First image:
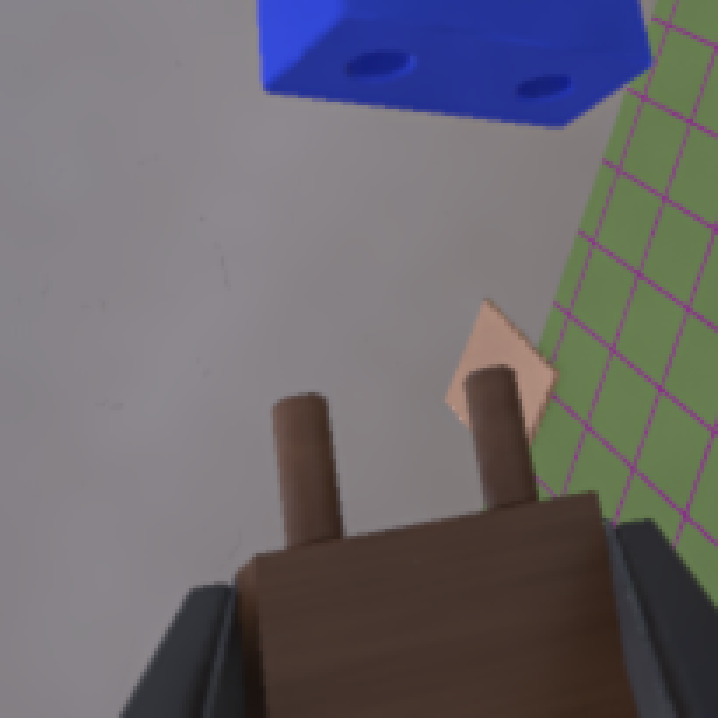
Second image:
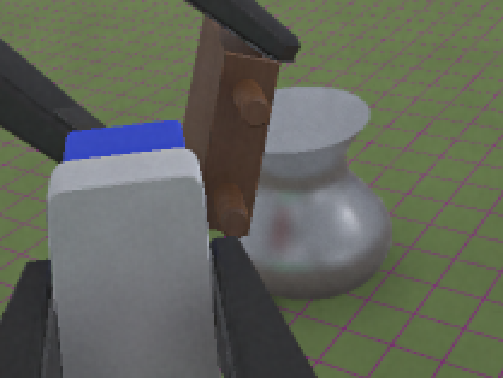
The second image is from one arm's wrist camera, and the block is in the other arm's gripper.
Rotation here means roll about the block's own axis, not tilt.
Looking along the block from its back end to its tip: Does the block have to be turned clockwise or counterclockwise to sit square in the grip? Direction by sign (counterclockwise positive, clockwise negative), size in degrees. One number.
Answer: 17
